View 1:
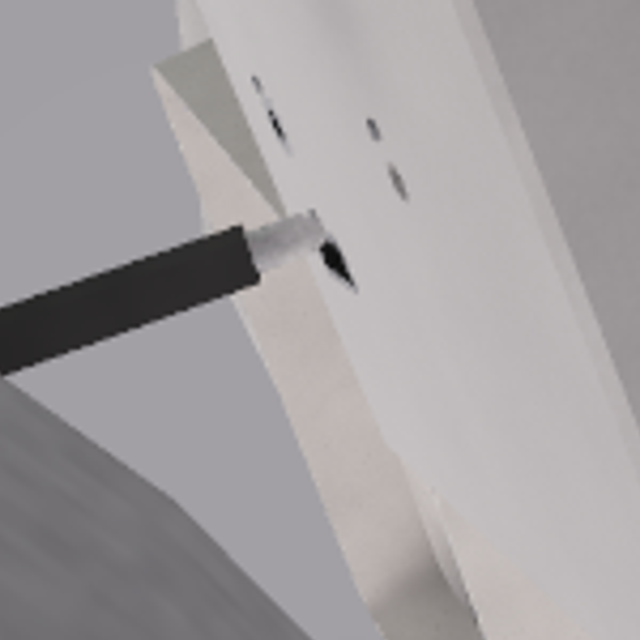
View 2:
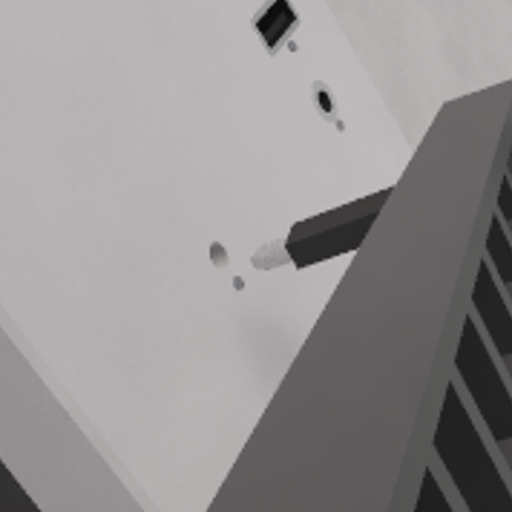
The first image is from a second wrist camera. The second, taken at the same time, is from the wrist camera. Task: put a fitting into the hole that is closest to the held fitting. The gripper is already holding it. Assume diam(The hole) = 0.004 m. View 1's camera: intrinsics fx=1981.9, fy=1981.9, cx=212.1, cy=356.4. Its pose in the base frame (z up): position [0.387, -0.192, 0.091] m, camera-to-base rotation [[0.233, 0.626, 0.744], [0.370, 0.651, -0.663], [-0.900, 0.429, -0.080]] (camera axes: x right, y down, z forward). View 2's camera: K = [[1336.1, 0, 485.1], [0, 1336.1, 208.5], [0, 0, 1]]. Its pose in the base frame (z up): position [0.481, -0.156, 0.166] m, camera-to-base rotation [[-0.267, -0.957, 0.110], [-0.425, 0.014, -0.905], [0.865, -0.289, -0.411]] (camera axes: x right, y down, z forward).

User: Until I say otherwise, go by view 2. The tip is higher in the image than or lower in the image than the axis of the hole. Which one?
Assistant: lower
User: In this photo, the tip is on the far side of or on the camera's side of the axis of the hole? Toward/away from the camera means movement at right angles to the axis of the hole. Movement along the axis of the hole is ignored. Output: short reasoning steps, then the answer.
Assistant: View 2: tip at (254, 261), hole at (218, 256)
View 1: tip at (323, 227), hole at (397, 181)
Let g be the gap along the axis, d the offset away from view 2's camera, and s the offset downward in view 2
s ≈ 2.2 mm
In view 2 it looks 4.0 mm out along the axis: 0.81 g + 0.58 d = 4.0
In view 1 it looks 0.8 mm across the axis (down is positive): -0.61 d - 0.79 s = 0.8
Solving: g = 7.9 mm, d = -4.2 mm
Answer: camera's side
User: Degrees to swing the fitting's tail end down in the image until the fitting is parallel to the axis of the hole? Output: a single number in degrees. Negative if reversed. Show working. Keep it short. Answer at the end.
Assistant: Tip at (254, 261)
10 mm back along its center line: (321, 237)
If it were straight, that would be at (315, 240)
The difference has a component of 1.2 px up in the image
At about 7.73 px/mm, that's 1.2 / 7.73 = 0.2 mm
Its tail end leans asin(0.2 / 10) = 1° that way, so its tip points down in the image
Answer: 1
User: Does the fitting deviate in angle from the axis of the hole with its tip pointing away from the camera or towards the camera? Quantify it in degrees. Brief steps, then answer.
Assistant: If it were straight, the fitting would be seen about 56° from end-on
It's seen about 66° from end-on
Its tail end leans 66 - 56 = 10° away from the camera, so its tip points towards the camera
Answer: 10° towards
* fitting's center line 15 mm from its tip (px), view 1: (149, 289)
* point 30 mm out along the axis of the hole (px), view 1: (72, 335)
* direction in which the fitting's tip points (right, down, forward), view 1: [0.94, -0.33, -0.07]
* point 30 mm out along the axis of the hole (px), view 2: (402, 191)
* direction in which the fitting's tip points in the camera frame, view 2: [-0.92, 0.33, 0.23]
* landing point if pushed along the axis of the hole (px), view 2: (206, 277)
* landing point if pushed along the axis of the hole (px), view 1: (412, 185)
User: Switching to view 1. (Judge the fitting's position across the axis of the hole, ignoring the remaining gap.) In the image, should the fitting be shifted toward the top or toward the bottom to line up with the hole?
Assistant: Toward the top
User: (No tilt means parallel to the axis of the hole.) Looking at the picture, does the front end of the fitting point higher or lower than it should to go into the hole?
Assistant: lower
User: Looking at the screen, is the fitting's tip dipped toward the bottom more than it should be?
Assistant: Yes
